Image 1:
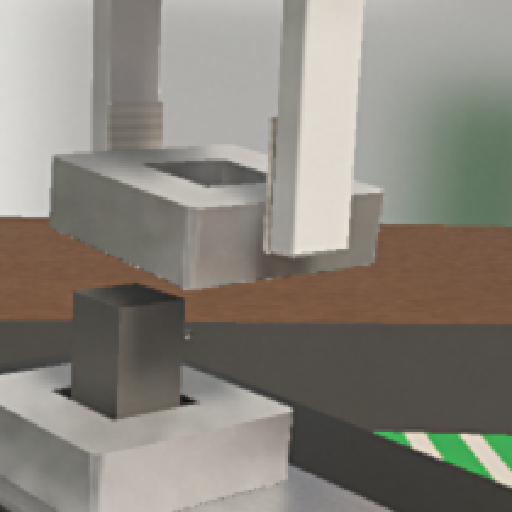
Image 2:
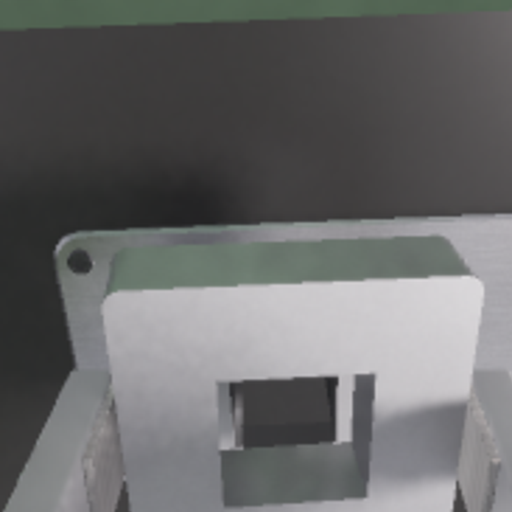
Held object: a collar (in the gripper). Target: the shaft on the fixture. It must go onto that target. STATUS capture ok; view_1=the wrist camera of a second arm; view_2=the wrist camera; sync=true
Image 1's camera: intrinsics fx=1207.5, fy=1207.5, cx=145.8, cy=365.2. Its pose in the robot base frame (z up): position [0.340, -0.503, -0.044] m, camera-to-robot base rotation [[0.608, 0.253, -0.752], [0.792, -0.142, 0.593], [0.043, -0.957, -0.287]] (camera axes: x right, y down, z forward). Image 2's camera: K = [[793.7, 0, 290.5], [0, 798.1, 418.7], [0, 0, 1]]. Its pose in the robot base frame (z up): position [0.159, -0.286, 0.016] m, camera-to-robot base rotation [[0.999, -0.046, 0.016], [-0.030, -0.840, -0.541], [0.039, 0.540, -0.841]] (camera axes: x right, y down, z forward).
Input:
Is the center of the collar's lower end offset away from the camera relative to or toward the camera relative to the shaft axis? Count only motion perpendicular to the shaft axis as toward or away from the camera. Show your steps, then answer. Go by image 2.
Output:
Image 2: leading end at [285, 389], shaft at [287, 460]
Image 1: leading end at [208, 244], shaft at [129, 295]
Let g be the gap along the axis, d the offset away from image 2's camera, and s the offset to the right in image 2
s ≈ 0.3 mm
In image 2 it looks -10.9 mm out along the axis: 0.58 g + 0.81 d = -10.9
In image 1 it looks 10.6 mm out along the axis: 0.97 g - 0.14 d - 0.18 s = 10.6
Solving: g = 8.2 mm, d = -19.3 mm
Answer: toward

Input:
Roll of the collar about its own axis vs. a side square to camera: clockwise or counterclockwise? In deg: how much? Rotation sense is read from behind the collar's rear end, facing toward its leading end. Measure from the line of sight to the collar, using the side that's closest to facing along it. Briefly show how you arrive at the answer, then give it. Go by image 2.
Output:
Across its leading end, its midline runs from [129, 398] to [436, 380]
Square to the camera, that would run from [134, 419] to [437, 358]
So it's rolled about 10° clockwise
Answer: clockwise, 10°

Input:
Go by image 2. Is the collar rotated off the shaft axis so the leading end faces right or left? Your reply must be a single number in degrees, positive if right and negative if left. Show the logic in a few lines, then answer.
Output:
Leading end at [285, 389]
10 mm back along its center line: [292, 425]
If it were straight, that would be at [287, 425]
The difference has a component of 4.9 px right
At about 7.0 px/mm, that's 4.9 / 7.0 = 0.7 mm
Its rear end leans asin(0.7 / 10) = 4° that way, so its leading end points left
Answer: -4
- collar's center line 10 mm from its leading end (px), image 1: [213, 195]
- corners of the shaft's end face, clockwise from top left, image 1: [73, 291], [137, 282], [185, 299], [120, 308]
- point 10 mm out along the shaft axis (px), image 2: [290, 496]
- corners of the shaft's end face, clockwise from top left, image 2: [241, 426], [331, 421], [331, 493], [246, 497]
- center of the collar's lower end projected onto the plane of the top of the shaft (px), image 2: [283, 363]
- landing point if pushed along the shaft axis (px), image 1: [206, 284]

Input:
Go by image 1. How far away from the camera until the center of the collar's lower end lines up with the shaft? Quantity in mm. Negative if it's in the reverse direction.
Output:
-12.2

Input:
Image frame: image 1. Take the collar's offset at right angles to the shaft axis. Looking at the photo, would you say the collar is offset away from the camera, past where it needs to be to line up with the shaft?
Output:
Yes

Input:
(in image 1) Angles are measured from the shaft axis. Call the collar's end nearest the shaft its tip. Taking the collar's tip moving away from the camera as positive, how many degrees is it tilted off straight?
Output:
4°

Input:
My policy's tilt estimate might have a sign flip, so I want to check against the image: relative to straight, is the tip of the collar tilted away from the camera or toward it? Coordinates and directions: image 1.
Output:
The tip is tilted away from the camera.
